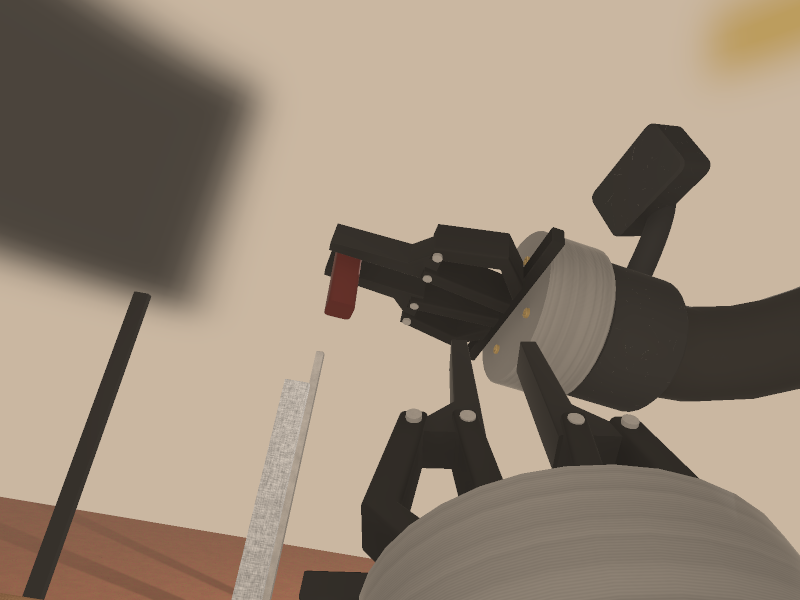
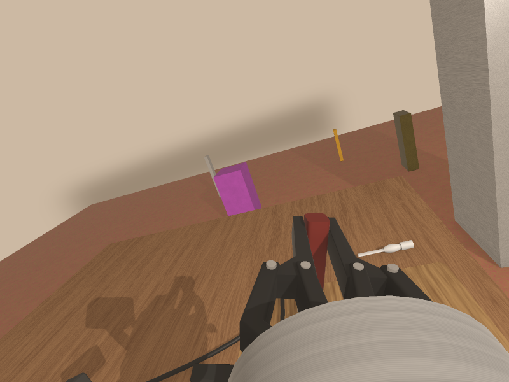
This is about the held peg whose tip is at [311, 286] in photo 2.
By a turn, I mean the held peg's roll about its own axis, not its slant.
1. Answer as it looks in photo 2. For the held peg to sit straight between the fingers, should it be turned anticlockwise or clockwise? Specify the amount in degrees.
clockwise, 5°
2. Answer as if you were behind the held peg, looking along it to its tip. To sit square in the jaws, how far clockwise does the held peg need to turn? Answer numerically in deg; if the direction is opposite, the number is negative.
5
